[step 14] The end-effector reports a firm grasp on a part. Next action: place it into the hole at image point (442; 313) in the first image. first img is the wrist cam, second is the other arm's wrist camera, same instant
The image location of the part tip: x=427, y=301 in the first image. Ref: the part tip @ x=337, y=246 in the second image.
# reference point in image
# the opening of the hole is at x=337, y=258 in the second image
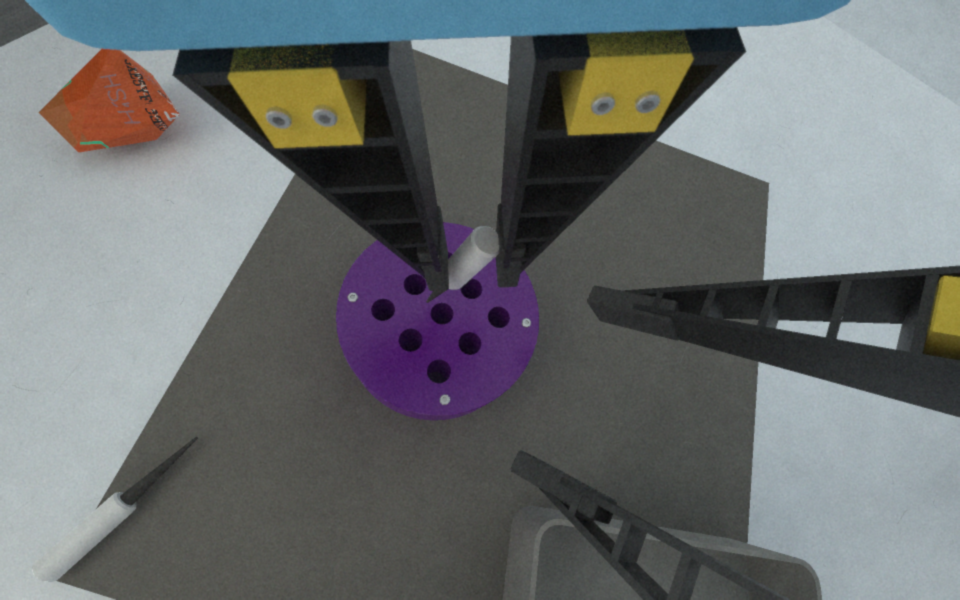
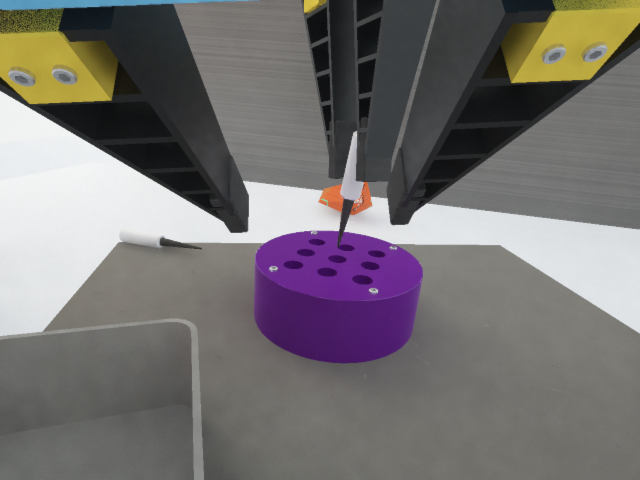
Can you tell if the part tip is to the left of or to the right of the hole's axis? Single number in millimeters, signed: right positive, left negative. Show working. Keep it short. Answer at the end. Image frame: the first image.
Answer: Lower end at x=427, y=301, hole at x=442, y=313
Gap along the axis ≈ 5.2 mm
Pushed straight in, it lands at x=427, y=304
Its miss has a component of 16.2 px left
Scale that way ≈ 1.83 px/mm
Offset = 16.2 / 1.83 = 8.9 mm
=> -8.9

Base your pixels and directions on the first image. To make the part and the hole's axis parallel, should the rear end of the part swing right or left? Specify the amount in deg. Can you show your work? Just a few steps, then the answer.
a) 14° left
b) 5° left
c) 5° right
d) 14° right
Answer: Lower end at x=427, y=301
50 mm back along its center line: x=459, y=268
If it were straight, that would be at x=431, y=263
The difference has a component of 28.4 px right
At about 2.33 px/mm, that's 28.4 / 2.33 = 12.2 mm
Its rear end leans asin(12.2 / 50) = 14° that way, so its lower end points left
=> a

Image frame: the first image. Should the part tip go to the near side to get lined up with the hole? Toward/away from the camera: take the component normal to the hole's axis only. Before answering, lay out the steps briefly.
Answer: The first image: lower end at x=427, y=301, hole at x=442, y=313
The second image: lower end at x=337, y=246, hole at x=337, y=258
Let g be the gap along the axis, d the offset away from the first image's camera, and s the offset to the right in the first image
s ≈ -8.9 mm
In the first image it looks 4.5 mm out along the axis: 0.31 g + 0.95 d + 0.06 s = 4.5
In the second image it looks 8.6 mm out along the axis: 0.92 g + 0.17 d - 0.36 s = 8.6
Solving: g = 5.2 mm, d = 3.6 mm
=> yes
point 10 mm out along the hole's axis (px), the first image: x=443, y=307
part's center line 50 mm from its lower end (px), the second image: x=353, y=181
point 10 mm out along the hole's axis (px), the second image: x=338, y=245
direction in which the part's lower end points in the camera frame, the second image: [-0.17, 0.82, 0.55]
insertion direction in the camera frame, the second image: [-0.08, 0.93, 0.35]
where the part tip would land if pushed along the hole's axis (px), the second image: x=337, y=253
